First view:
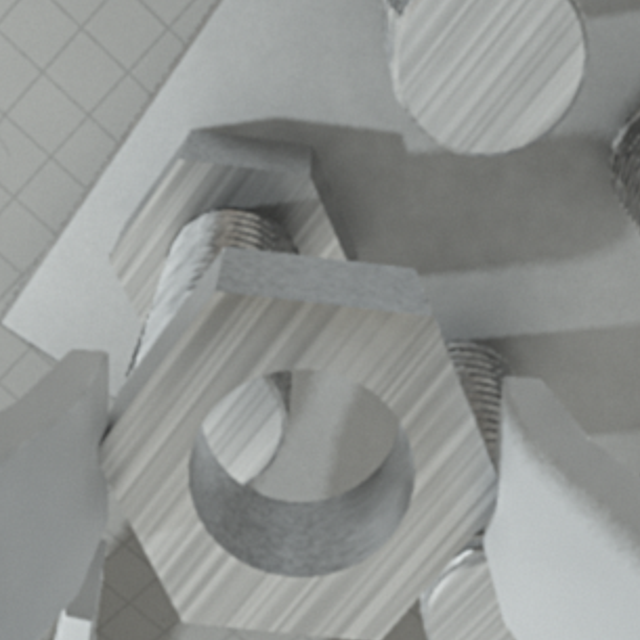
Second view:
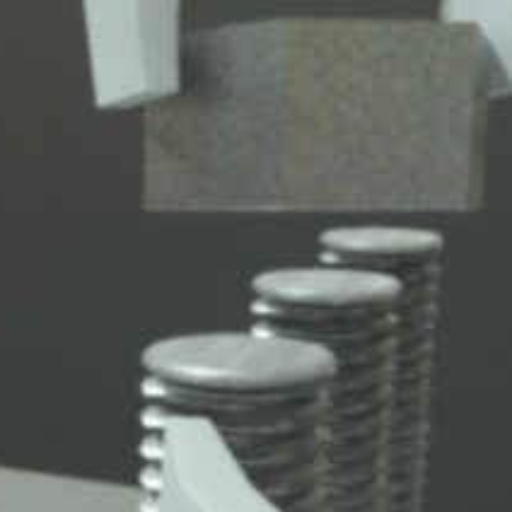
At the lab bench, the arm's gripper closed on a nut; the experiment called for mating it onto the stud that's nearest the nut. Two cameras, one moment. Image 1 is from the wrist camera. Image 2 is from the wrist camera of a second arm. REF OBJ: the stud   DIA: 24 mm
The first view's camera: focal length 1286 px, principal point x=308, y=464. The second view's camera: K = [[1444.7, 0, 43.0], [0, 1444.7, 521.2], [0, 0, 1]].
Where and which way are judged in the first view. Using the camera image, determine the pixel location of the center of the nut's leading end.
x=300, y=411

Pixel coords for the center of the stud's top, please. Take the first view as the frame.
x=201, y=422

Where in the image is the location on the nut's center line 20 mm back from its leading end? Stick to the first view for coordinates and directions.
x=301, y=475

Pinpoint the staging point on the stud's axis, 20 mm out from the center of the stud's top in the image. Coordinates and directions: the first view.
x=185, y=495

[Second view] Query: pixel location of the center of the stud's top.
x=238, y=351

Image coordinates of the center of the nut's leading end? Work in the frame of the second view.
x=315, y=210

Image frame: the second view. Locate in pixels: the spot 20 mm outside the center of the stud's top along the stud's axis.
x=245, y=182

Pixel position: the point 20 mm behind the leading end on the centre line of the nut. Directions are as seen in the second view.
x=322, y=43

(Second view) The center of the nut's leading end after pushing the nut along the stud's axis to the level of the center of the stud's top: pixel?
x=309, y=331

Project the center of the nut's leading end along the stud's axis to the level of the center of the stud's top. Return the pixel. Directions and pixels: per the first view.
x=304, y=360

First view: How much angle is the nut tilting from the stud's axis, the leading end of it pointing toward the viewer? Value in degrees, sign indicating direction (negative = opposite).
-6

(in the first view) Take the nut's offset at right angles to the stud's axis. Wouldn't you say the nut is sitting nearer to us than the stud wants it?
Yes

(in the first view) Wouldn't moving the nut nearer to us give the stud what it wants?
No
